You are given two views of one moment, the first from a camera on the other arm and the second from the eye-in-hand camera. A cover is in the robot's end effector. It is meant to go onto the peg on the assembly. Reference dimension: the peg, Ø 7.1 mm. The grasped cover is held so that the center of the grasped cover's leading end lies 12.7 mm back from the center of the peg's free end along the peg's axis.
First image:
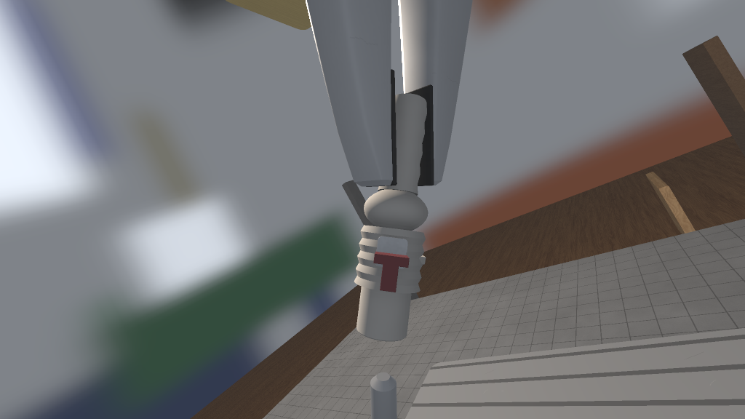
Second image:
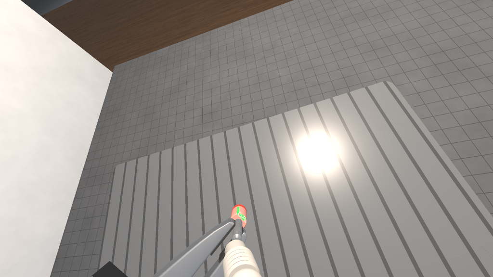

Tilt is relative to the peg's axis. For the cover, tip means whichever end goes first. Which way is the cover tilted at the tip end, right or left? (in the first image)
Left
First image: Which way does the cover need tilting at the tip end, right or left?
Right
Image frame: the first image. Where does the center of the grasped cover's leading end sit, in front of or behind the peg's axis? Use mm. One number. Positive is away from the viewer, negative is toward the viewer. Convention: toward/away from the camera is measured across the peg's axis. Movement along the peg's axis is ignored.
-0.2
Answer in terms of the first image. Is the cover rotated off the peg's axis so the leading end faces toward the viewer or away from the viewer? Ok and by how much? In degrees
7.9° toward
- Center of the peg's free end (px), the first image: (383, 376)
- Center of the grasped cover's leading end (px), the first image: (381, 331)
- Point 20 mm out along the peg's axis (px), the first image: (381, 304)
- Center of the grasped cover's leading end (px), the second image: (235, 250)
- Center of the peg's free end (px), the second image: (236, 240)
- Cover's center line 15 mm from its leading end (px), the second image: (239, 265)
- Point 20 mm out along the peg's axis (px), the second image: (235, 257)
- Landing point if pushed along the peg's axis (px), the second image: (236, 240)
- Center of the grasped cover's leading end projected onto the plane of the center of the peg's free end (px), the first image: (382, 377)
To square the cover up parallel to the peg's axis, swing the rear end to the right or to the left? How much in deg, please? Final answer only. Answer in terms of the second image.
11.3° left
